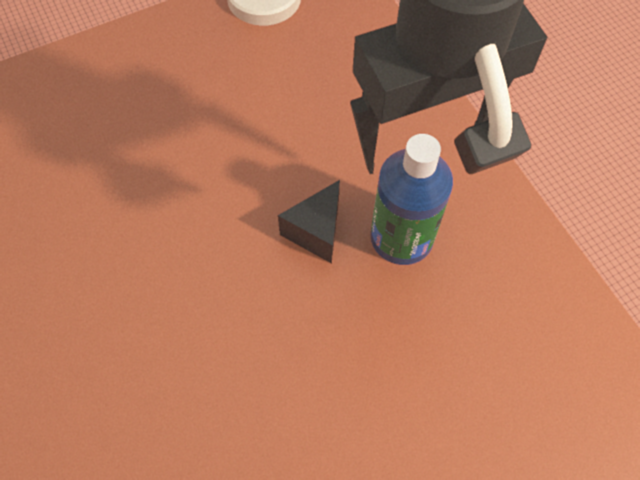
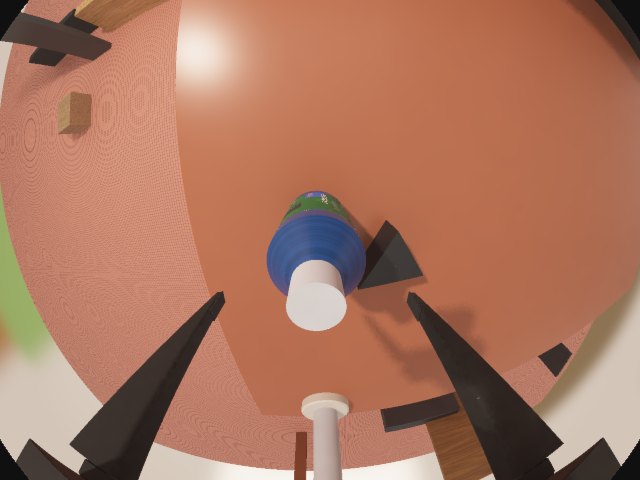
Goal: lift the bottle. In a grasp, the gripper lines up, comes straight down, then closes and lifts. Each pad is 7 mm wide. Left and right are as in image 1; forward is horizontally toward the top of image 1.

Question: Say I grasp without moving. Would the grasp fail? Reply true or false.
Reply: false
